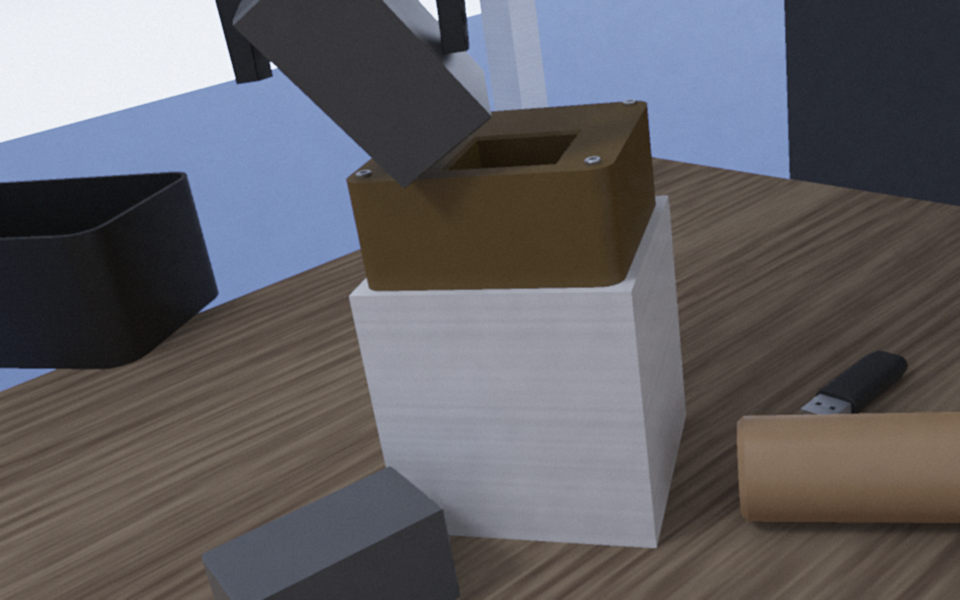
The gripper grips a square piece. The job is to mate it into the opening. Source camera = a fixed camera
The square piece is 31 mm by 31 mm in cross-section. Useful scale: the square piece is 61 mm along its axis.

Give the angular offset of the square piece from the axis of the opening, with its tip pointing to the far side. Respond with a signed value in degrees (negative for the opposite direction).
11

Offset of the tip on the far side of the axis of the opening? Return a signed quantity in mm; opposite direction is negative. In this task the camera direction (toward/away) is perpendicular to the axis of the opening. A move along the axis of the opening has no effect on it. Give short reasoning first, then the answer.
Tip at (446, 129), opening at (512, 149)
Gap along the axis ≈ 10.8 mm
Pushed straight in, it lands at (452, 167)
Its miss has a component of 8.4 px to the near side
Scale that way ≈ 0.95 px/mm
Offset = 8.4 / 0.95 = 8.8 mm
So: -8.8

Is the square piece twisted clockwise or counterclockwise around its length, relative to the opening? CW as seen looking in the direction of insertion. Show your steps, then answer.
Across its tip, its midline runs from (407, 162) to (487, 96)
Matched to the opening, that would run from (408, 155) to (486, 103)
So it's rolled about 16° counterclockwise
So: Counterclockwise

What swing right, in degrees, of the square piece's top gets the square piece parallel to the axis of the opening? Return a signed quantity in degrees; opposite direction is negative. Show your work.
Tip at (446, 129)
30 mm back along its center line: (370, 51)
If it were straight, that would be at (428, 19)
The difference has a component of 62.1 px left
At about 3.81 px/mm, that's 62.1 / 3.81 = 16.3 mm
Its top leans asin(16.3 / 30) = 33° that way, so its tip points right
So: 33

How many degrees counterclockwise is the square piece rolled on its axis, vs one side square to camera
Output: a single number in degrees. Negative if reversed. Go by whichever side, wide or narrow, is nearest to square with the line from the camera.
-16
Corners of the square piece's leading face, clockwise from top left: (407, 139), (483, 75), (490, 118), (407, 187)
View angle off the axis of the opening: 75 degrees
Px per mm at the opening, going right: 3.5
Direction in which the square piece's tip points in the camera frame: [0.65, 0.61, 0.46]
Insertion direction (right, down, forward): [0.15, 0.91, 0.39]
